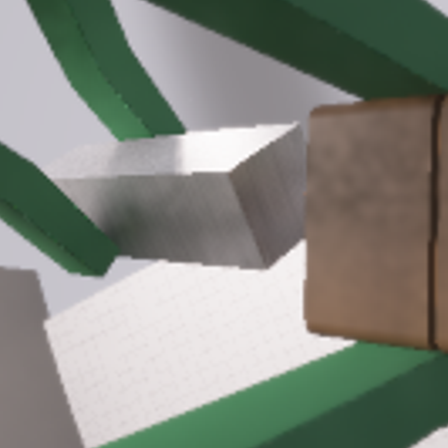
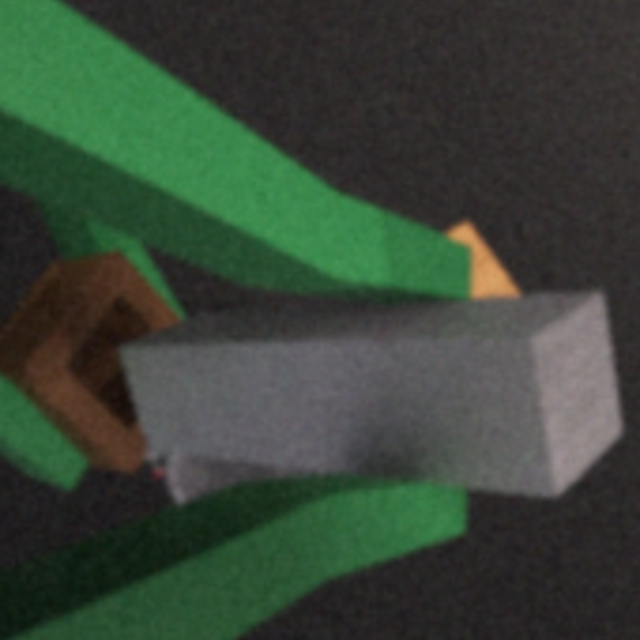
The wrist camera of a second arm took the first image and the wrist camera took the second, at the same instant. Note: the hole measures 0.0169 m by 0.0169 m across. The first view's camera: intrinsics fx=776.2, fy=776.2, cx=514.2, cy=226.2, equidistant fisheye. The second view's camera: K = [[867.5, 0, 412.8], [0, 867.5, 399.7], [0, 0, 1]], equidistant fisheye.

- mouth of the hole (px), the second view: [124, 362]
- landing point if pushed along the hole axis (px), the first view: [376, 195]
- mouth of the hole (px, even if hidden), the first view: [375, 221]
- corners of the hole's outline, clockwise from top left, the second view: [120, 293], [178, 356], [129, 431], [64, 368]
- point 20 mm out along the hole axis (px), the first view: [274, 219]
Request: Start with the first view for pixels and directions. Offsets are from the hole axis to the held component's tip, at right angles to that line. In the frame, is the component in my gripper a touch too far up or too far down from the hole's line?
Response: up
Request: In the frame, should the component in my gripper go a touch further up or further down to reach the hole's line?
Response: down
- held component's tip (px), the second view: [174, 379]
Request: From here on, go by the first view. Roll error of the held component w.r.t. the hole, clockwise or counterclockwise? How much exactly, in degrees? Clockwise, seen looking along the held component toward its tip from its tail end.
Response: 30° clockwise
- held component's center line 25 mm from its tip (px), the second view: [284, 382]
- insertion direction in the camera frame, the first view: [0.88, 0.02, -0.48]
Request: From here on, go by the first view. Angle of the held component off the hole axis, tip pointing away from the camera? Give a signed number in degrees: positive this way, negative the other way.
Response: 0
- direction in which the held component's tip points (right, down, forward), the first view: [0.88, 0.02, -0.48]
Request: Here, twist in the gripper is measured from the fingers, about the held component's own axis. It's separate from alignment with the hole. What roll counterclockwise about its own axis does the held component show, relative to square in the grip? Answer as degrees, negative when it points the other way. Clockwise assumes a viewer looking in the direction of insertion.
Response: 21
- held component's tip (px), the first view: [282, 195]
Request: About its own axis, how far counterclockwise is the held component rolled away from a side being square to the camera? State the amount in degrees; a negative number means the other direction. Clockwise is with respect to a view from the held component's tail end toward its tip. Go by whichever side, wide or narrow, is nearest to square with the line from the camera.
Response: -28
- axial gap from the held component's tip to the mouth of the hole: 18.3 mm
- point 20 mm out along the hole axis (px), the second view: [193, 362]
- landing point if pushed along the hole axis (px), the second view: [112, 378]
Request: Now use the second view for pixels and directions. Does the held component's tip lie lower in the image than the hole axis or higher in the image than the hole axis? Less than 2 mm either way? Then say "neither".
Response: lower
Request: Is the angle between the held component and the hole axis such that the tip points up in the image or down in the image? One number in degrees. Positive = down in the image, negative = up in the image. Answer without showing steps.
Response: 0
